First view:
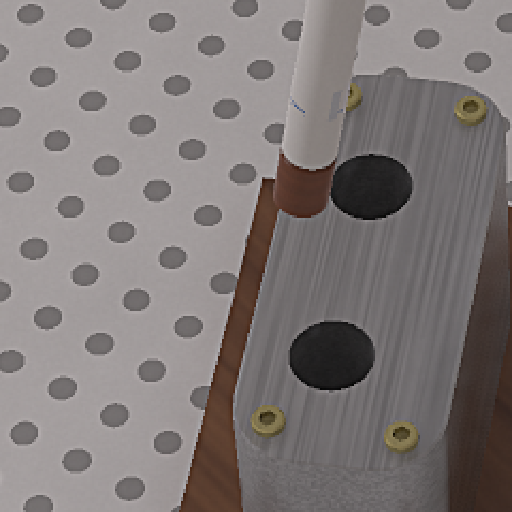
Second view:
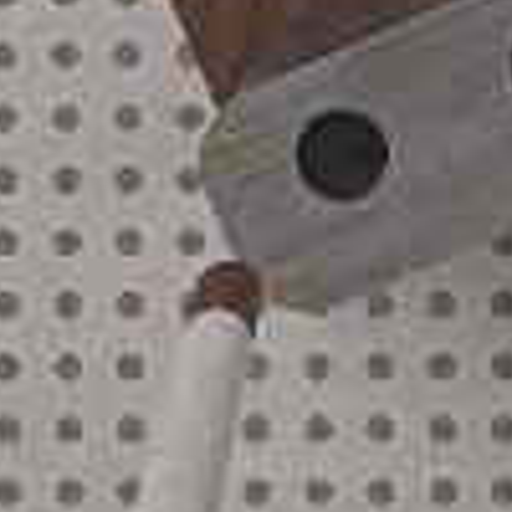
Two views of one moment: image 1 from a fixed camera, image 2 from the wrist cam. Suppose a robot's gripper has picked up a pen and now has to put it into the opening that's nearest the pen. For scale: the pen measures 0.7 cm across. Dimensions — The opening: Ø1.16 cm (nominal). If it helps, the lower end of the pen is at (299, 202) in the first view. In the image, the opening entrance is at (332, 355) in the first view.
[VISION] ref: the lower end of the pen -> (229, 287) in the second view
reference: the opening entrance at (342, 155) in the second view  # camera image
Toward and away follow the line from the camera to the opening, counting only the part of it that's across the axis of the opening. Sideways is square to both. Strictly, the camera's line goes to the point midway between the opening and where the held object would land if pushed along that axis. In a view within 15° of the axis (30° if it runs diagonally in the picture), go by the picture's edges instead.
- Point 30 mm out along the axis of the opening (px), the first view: (321, 216)
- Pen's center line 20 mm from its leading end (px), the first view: (319, 93)
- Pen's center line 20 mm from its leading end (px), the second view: (201, 407)
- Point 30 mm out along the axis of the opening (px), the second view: (278, 264)
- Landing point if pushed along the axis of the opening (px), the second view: (314, 151)
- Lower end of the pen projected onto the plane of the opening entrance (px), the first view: (314, 371)
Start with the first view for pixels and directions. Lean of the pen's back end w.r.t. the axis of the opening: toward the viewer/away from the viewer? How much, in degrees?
3 degrees away
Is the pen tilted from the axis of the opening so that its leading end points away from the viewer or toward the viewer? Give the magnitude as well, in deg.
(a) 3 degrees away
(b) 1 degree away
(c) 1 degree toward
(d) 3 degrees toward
d
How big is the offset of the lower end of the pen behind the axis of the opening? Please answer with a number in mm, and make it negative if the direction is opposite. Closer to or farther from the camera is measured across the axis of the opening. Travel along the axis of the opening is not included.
-2.4
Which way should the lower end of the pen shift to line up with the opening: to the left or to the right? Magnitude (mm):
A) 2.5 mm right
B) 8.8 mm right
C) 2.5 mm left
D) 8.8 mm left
A
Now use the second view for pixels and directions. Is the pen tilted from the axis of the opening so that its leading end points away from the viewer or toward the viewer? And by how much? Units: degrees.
1 degree toward
